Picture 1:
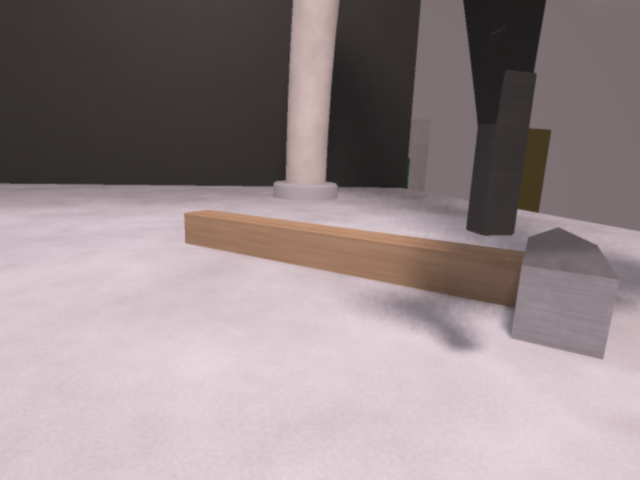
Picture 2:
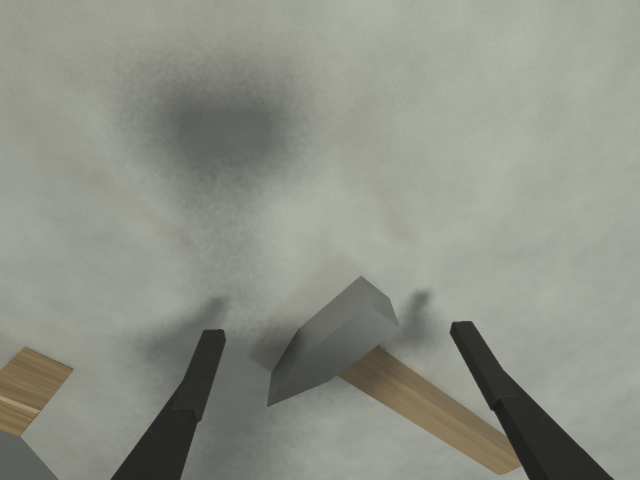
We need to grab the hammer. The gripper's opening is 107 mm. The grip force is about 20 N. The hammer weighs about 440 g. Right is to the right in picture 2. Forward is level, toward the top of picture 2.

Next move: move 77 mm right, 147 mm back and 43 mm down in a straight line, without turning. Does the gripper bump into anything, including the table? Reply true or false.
true
